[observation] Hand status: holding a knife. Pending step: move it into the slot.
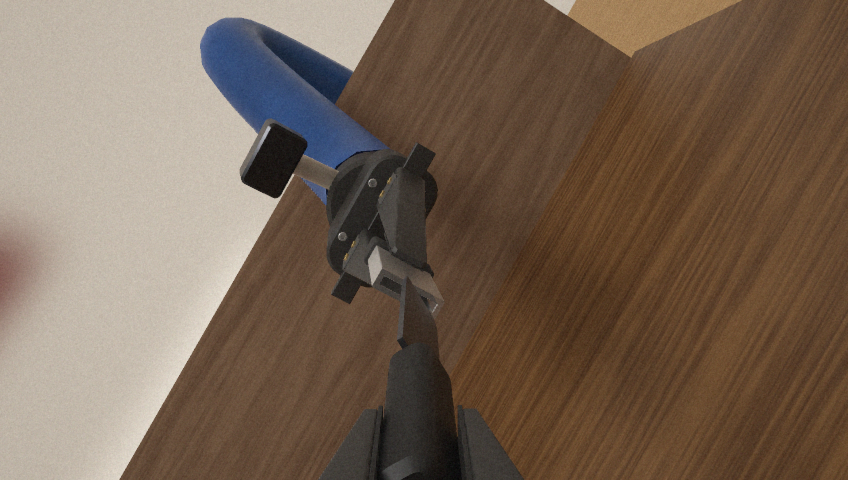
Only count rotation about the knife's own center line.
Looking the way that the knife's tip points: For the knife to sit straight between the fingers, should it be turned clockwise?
Yes
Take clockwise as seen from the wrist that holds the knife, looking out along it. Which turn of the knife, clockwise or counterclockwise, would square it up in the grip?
Clockwise
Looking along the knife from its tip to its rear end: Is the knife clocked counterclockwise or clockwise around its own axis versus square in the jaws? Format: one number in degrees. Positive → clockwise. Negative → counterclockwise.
30
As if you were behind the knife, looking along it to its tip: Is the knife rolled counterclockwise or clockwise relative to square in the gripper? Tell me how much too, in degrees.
Counterclockwise, 30 degrees
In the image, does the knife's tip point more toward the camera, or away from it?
Away
